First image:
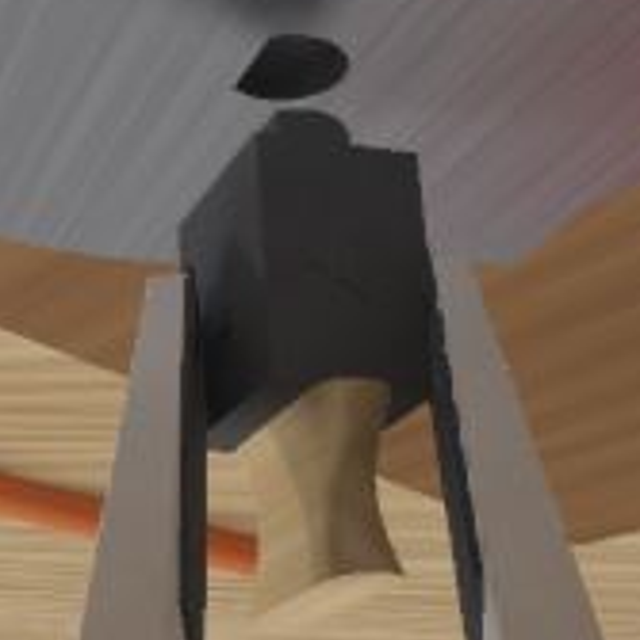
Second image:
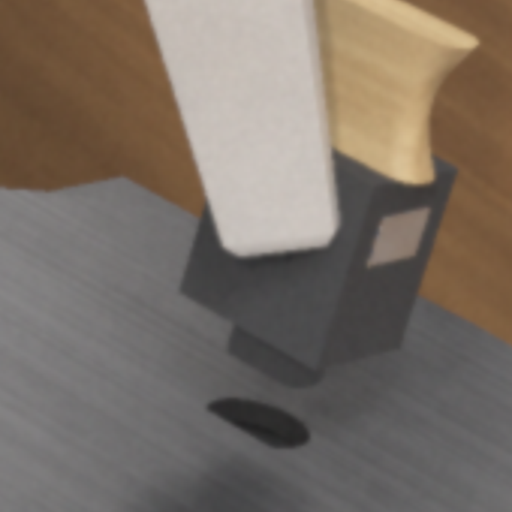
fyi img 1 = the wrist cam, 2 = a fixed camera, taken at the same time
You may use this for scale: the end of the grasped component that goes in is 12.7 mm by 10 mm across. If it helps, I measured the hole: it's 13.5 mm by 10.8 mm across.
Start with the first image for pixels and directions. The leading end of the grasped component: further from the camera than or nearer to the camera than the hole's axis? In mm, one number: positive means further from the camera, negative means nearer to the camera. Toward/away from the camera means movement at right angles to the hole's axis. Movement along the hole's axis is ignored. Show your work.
The first image: tip at (289, 136), hole at (285, 68)
The second image: tip at (274, 365), hole at (257, 423)
Let g be the gap along the axis, d the offset away from the first image's camera, and s the offset to the right in the first image
s ≈ -0.2 mm
In the first image it looks 7.0 mm out along the axis: 0.86 g + 0.51 d = 7.0
In the second image it looks -0.1 mm across the axis (right is positive): 0.99 d + 0.13 s = -0.1
Solving: g = 8.2 mm, d = -0.1 mm
Final answer: -0.1
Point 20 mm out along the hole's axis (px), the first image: (297, 238)
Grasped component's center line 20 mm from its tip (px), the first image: (301, 313)
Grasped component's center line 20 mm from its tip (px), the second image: (319, 223)
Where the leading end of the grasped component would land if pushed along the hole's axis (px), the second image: (256, 423)
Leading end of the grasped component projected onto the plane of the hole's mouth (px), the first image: (284, 68)
